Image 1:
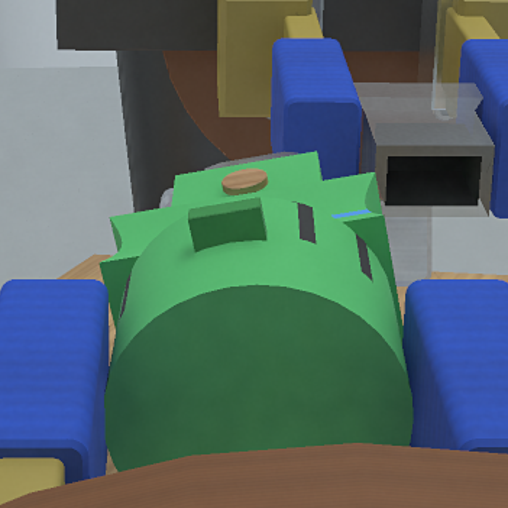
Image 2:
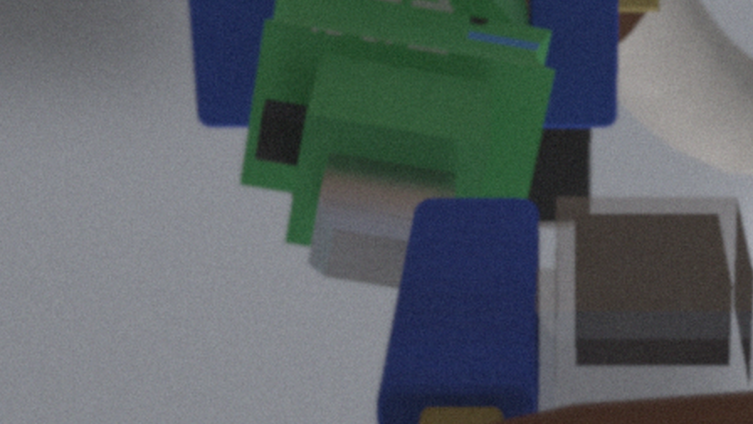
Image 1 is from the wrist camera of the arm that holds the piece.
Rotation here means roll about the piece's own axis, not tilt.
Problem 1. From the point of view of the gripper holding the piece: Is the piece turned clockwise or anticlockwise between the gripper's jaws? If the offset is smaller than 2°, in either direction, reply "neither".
anticlockwise
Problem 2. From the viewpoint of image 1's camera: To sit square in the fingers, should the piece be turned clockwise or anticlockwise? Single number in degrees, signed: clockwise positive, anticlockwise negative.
12
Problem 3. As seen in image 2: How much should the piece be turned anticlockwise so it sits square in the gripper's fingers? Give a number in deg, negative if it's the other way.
12
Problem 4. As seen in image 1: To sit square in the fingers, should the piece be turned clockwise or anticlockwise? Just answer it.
clockwise
